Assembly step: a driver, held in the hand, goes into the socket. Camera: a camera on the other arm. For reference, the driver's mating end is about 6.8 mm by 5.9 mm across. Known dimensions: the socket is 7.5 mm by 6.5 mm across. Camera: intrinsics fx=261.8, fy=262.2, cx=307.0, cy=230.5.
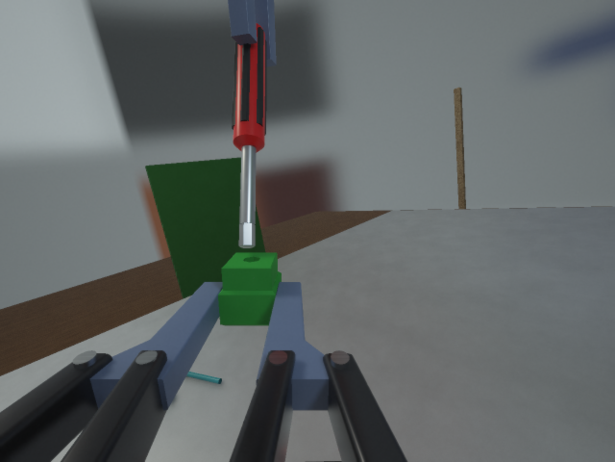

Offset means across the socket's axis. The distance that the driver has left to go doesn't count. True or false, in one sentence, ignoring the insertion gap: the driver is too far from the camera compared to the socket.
True, it is too far from the camera.
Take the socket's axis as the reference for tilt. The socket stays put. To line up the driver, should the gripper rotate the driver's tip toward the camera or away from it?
Rotate the tip 26° away from the camera.
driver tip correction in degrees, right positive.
4
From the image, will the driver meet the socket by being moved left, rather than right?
No
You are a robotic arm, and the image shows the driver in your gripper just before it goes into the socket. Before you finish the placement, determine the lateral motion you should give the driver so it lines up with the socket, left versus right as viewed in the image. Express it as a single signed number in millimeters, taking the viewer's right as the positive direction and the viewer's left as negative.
+2 mm
